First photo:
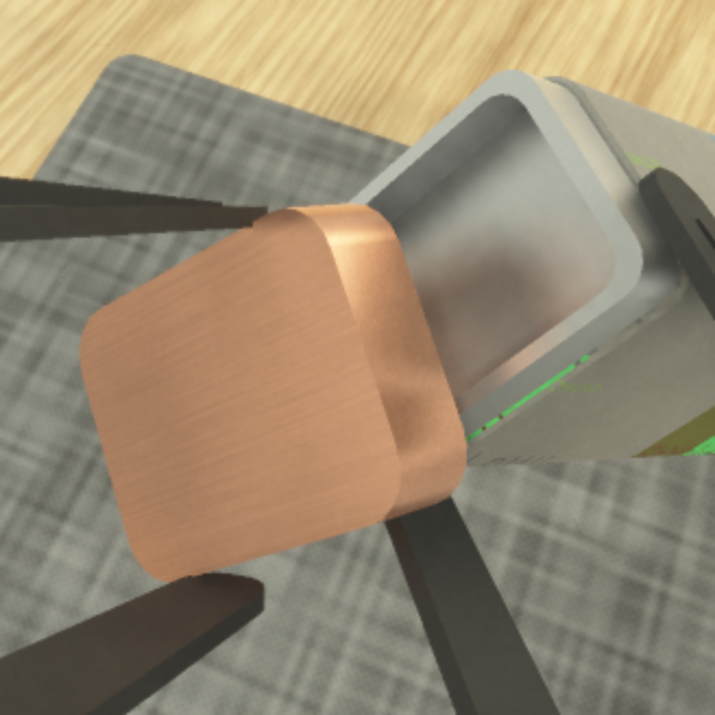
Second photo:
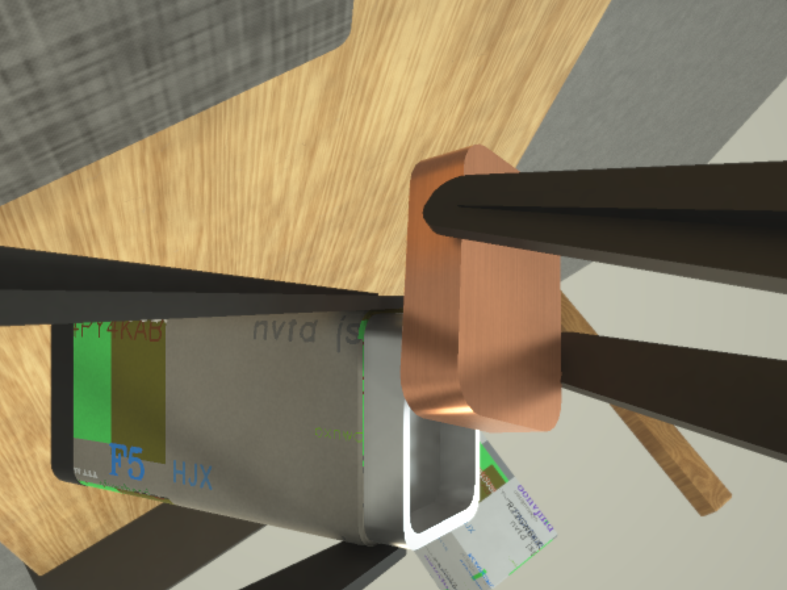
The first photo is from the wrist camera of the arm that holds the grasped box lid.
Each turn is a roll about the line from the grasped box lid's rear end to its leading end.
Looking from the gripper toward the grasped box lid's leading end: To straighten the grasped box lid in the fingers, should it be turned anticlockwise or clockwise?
Clockwise
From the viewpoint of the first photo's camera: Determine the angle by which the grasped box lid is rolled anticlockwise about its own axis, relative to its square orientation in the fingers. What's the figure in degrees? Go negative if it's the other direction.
23
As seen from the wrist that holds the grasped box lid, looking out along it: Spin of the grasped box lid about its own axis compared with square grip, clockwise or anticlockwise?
Anticlockwise
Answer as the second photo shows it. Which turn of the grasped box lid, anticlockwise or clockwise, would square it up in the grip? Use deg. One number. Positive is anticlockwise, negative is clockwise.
-23
